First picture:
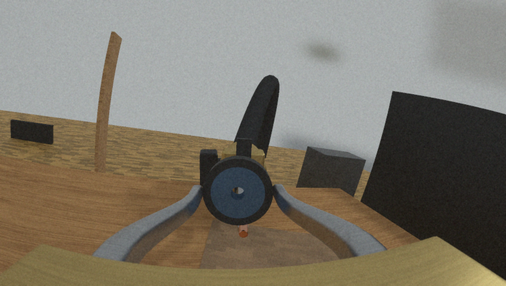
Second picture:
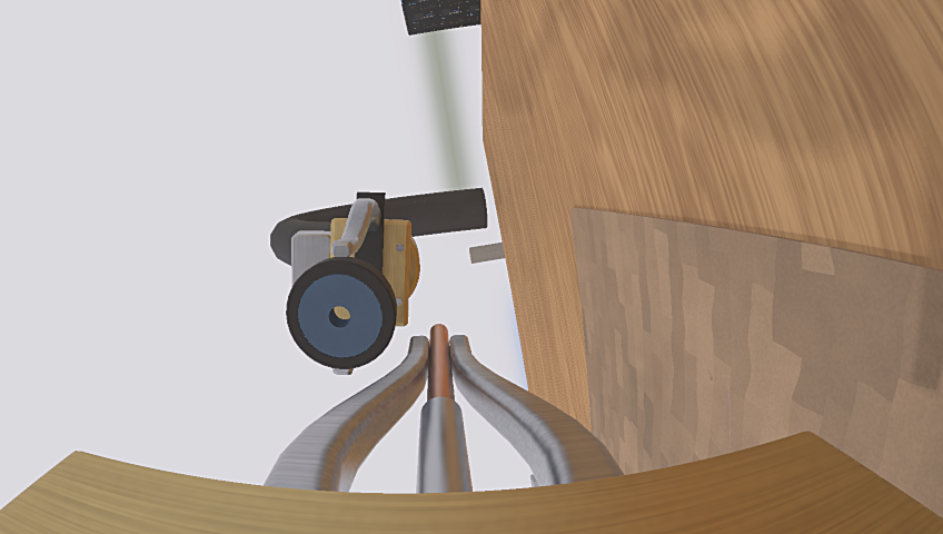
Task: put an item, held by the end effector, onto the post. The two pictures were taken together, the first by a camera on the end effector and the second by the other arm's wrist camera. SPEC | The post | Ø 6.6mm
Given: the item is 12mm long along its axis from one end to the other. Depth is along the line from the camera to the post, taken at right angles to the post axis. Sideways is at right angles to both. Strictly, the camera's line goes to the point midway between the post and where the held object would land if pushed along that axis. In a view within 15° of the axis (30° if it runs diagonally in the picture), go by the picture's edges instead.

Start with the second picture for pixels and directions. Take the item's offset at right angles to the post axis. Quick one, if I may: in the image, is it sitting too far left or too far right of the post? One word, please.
left
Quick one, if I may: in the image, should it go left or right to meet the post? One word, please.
right
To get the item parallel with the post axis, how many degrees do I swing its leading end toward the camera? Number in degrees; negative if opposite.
0
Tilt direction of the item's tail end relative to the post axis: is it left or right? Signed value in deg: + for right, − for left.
-3
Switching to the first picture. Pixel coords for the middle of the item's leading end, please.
x=238, y=187
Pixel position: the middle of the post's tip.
x=243, y=234
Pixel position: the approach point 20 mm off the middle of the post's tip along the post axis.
x=243, y=250
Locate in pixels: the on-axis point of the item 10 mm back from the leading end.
x=237, y=192
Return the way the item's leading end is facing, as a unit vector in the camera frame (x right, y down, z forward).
[-0.03, -0.11, 0.99]
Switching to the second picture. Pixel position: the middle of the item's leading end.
x=339, y=317
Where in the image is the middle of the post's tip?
x=439, y=332
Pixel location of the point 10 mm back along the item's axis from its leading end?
x=343, y=310
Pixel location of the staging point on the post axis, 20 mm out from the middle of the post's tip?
x=438, y=318
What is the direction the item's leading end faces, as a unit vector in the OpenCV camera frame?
[0.13, 0.15, -0.98]
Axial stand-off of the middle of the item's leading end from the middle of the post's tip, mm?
3.6 mm
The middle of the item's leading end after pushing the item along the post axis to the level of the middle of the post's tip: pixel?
x=337, y=319
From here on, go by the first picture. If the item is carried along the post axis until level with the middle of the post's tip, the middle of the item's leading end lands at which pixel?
x=238, y=186
